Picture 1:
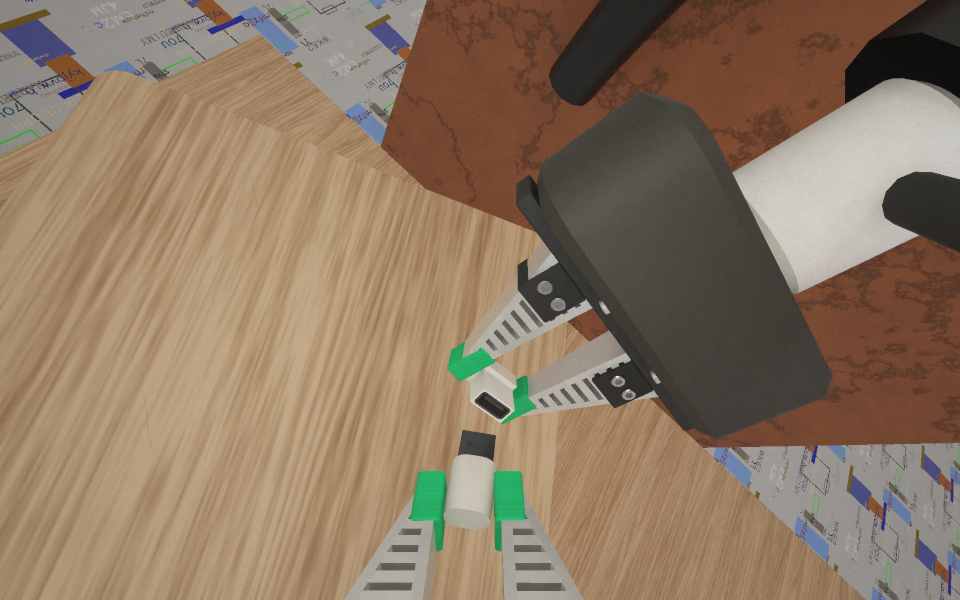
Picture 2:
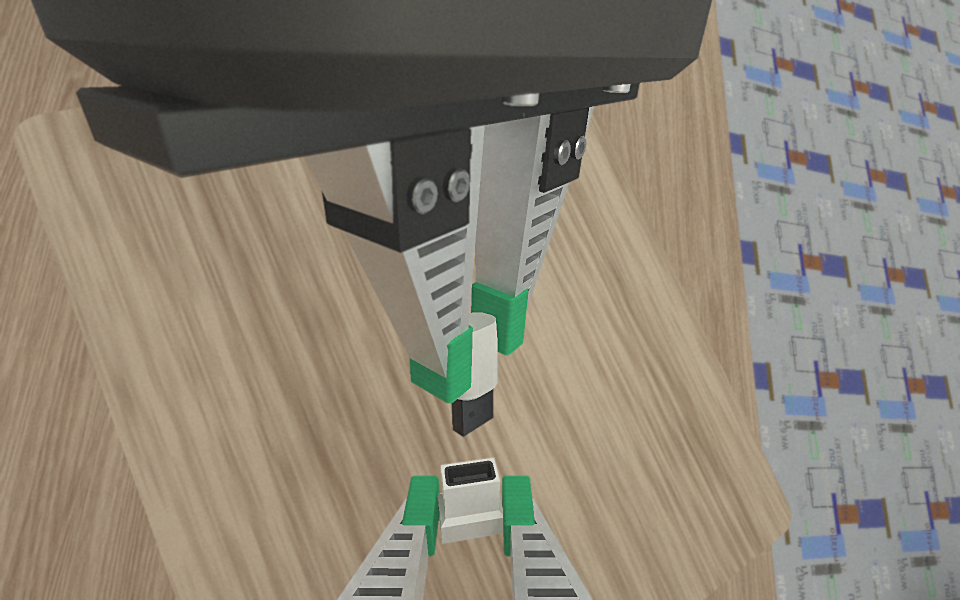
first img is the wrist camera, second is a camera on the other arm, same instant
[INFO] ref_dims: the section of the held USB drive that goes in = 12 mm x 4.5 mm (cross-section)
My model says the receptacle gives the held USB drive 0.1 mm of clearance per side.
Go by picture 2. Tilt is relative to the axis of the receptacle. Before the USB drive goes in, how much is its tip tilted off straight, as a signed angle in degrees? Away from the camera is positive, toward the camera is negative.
-10.1°
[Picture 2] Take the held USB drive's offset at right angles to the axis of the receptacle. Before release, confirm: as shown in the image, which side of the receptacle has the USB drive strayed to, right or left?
Right
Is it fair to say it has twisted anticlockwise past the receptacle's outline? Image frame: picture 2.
Yes
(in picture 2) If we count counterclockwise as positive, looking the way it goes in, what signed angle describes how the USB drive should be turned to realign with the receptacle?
-35.2°
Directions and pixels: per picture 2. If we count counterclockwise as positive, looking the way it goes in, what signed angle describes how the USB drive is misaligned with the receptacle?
35.2°
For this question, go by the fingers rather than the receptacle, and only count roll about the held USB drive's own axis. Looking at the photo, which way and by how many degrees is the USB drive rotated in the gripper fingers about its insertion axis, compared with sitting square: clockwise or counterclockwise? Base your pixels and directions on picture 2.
clockwise, 7.1°
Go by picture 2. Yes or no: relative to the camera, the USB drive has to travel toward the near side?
Yes
